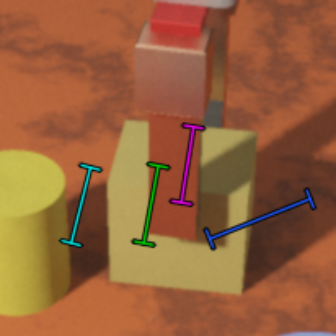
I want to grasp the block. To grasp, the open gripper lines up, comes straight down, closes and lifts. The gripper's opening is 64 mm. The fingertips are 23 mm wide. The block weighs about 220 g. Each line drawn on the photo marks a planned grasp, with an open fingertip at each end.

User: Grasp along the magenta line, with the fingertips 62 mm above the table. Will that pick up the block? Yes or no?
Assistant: Yes
